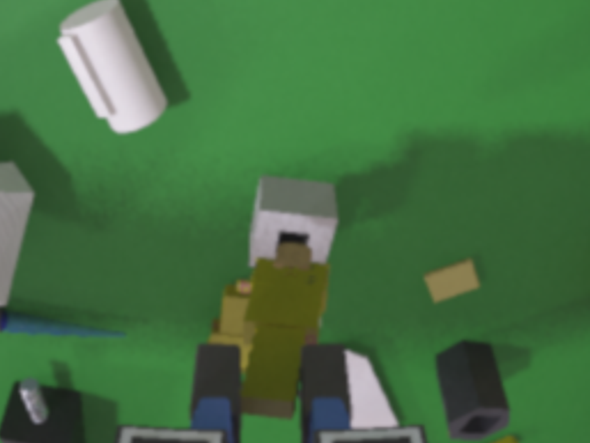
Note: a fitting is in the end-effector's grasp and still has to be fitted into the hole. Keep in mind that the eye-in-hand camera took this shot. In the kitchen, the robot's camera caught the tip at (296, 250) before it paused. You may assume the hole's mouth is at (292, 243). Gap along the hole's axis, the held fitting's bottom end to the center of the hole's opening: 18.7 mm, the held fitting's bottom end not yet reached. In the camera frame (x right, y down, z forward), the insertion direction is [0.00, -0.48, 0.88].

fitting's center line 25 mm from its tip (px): (284, 316)
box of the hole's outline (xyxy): [274, 230, 310, 255]
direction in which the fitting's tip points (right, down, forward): [0.14, -0.38, 0.92]

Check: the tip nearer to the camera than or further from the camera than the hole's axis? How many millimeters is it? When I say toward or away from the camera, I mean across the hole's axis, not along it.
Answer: nearer, 15 mm

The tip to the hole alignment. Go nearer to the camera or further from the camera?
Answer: further

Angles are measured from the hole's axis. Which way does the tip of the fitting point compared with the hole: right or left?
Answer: Right

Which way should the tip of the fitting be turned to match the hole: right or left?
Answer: Left

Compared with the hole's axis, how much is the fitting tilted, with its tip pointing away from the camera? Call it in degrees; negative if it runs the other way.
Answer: 6

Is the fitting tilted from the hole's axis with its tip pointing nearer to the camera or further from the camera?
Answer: further

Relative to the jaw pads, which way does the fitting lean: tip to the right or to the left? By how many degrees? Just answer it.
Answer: right, 8 degrees
